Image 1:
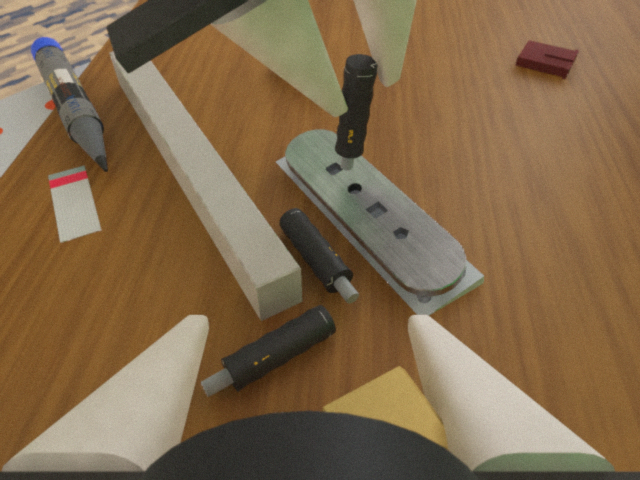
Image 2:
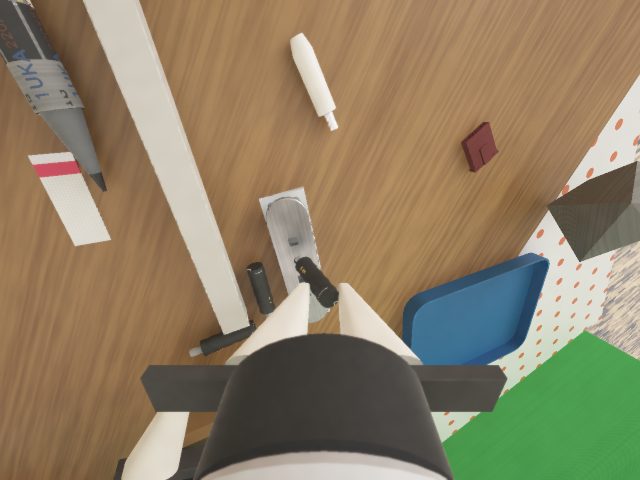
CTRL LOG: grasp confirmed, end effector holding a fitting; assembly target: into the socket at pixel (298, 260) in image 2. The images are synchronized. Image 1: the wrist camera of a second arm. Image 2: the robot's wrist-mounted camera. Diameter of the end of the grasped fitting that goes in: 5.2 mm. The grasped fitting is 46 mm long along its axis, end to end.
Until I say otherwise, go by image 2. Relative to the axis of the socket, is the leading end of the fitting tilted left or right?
Left
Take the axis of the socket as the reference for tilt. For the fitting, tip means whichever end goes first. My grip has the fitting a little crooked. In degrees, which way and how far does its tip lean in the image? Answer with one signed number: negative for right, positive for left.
14°
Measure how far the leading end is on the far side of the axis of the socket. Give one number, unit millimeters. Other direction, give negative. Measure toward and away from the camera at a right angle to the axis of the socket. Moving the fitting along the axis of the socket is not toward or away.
-5.8
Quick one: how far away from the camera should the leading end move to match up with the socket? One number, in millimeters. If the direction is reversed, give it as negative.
+5.8
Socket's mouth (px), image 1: (354, 188)
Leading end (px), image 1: (346, 166)
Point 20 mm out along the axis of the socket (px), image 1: (349, 153)
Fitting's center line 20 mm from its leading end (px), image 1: (352, 125)
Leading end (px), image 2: (299, 258)
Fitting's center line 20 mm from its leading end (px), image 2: (311, 274)
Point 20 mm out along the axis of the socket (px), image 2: (301, 276)
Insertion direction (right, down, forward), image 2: [-0.19, -0.43, 0.88]
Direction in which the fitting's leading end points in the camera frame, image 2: [-0.42, -0.39, 0.82]
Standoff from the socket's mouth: 7.8 mm
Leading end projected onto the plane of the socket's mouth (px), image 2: (298, 253)
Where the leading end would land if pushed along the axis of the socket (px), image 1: (348, 179)
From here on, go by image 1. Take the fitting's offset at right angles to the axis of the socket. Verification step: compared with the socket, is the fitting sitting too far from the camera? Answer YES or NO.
YES
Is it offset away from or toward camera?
Away
